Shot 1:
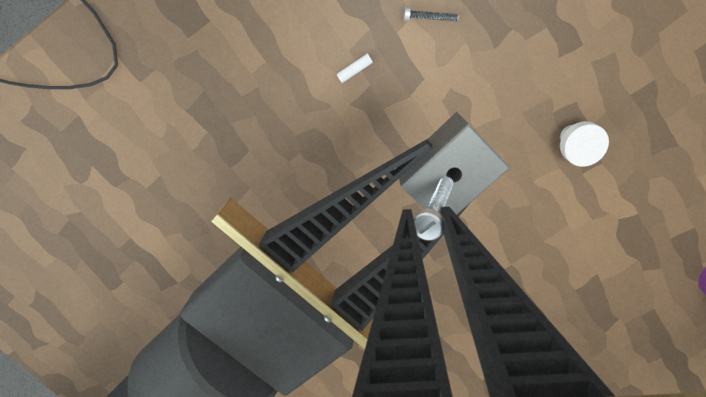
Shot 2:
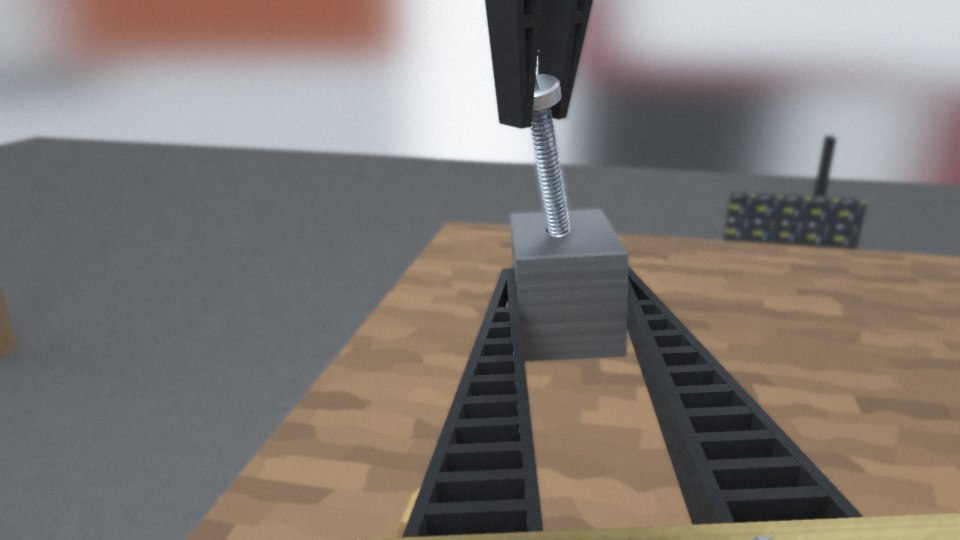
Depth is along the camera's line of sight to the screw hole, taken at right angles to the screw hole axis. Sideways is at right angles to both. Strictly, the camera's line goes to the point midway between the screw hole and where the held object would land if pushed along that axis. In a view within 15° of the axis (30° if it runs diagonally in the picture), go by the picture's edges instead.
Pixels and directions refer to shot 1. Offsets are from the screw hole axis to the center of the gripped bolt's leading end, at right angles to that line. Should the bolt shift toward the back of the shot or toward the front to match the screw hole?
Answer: Toward the front

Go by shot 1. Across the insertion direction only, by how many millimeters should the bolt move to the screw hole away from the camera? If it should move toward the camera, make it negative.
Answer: -1.1 mm

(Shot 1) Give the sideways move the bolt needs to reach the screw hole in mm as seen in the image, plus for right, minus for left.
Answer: +4.3 mm

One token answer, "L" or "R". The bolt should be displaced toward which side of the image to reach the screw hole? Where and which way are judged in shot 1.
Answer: R

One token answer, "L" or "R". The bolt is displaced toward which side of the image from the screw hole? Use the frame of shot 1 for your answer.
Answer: L

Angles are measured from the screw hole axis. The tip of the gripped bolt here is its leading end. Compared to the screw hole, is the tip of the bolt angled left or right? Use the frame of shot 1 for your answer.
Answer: Right.

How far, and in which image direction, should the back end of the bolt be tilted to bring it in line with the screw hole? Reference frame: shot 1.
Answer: 19° to the right
